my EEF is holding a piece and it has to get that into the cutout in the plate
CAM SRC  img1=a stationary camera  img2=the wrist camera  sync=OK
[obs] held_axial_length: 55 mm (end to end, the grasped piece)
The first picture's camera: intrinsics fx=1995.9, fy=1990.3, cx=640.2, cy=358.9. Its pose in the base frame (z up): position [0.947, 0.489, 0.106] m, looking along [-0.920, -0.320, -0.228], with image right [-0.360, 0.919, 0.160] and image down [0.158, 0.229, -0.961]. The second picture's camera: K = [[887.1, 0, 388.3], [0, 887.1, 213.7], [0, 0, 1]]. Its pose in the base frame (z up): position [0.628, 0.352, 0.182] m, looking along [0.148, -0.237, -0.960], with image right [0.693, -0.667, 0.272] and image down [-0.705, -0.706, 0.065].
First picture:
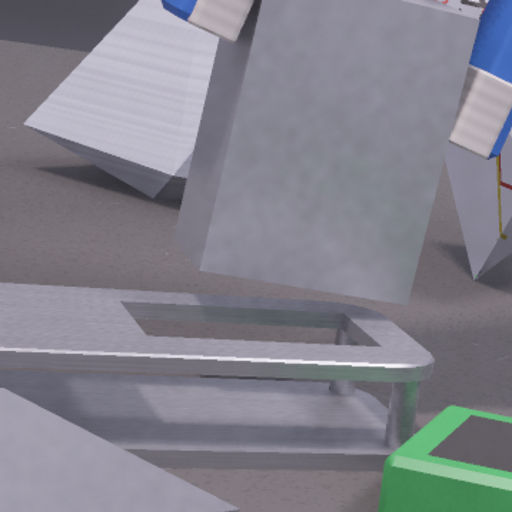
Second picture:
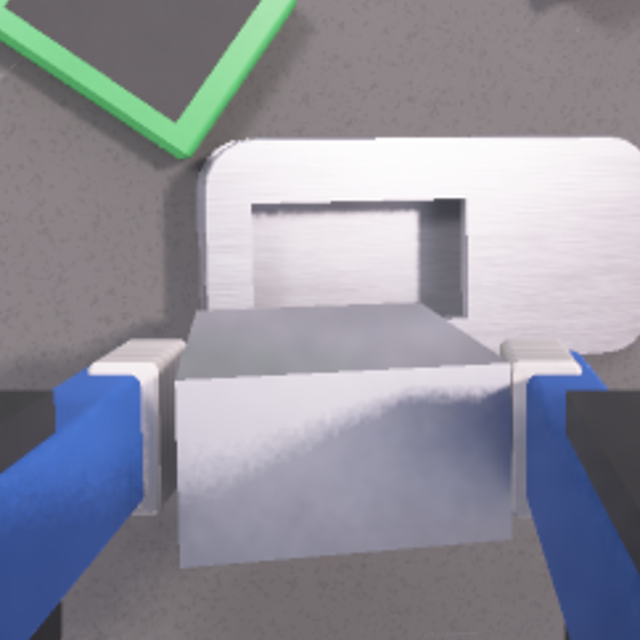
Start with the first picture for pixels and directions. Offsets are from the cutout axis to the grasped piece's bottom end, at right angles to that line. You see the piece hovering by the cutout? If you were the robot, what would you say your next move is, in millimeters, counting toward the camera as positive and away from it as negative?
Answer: +20 mm

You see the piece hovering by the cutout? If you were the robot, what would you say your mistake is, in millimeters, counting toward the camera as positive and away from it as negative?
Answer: -20 mm

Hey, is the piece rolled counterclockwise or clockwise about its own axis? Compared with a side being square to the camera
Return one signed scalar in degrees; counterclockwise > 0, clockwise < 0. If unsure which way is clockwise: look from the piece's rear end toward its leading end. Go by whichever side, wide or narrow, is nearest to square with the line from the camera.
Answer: 18

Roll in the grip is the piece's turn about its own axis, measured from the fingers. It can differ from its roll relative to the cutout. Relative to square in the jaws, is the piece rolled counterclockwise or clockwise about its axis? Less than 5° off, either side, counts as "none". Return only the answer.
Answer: none
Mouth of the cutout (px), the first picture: (250, 323)
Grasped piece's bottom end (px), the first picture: (290, 272)
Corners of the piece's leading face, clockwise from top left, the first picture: (173, 239), (372, 274), (407, 305), (199, 270)
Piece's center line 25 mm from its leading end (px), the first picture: (321, 145)
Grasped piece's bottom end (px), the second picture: (311, 366)
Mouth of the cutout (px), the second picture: (363, 263)
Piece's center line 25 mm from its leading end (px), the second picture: (325, 400)
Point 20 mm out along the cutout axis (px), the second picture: (392, 277)
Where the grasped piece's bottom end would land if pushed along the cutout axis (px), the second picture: (305, 359)
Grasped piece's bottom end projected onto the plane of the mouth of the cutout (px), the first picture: (286, 302)

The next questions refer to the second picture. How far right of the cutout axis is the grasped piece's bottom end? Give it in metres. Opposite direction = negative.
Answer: -0.011

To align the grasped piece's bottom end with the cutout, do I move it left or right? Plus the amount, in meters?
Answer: Right, 0.011 m
